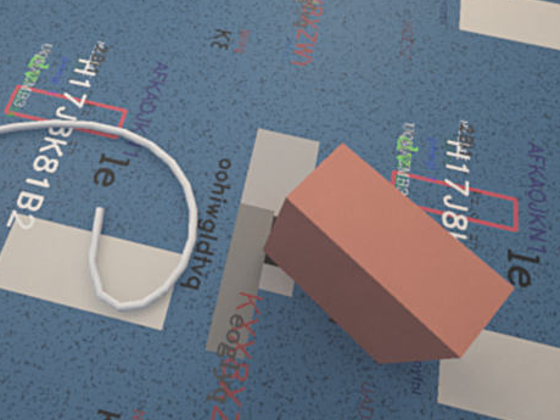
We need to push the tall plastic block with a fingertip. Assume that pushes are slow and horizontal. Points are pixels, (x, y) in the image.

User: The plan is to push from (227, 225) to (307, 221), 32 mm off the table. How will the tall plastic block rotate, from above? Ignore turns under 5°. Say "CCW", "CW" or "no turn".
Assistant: CW
